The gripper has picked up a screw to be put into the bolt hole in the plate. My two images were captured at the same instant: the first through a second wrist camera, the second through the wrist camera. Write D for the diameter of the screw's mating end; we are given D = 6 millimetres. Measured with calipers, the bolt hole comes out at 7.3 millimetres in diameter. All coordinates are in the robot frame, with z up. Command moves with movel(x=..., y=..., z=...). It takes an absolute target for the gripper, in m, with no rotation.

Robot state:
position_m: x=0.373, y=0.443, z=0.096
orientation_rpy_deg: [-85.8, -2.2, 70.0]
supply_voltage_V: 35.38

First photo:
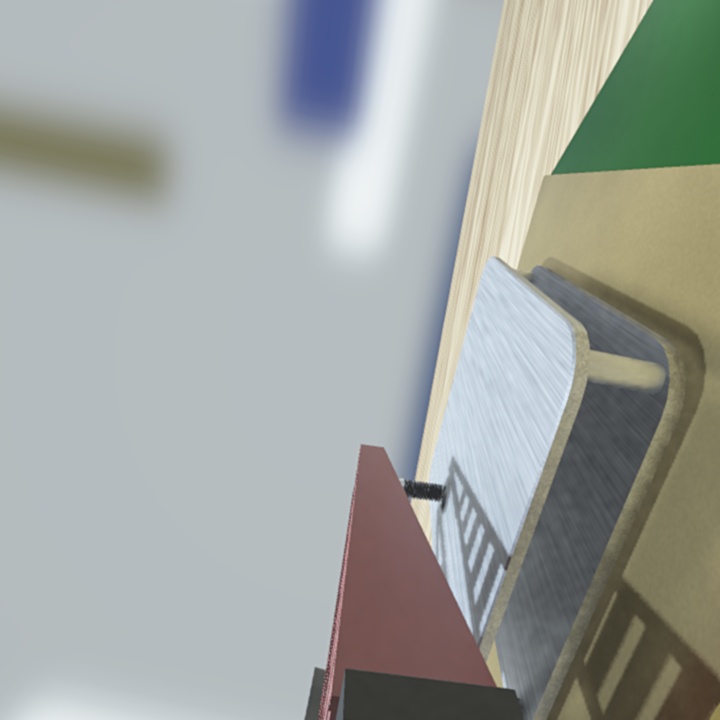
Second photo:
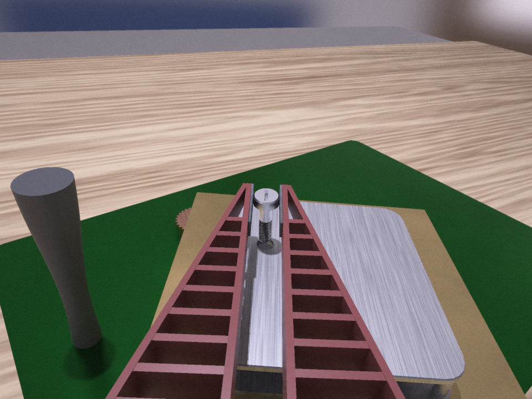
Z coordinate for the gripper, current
0.096 m
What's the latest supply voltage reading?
35.38 V
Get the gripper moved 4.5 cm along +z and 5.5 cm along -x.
movel(x=0.318, y=0.443, z=0.141)
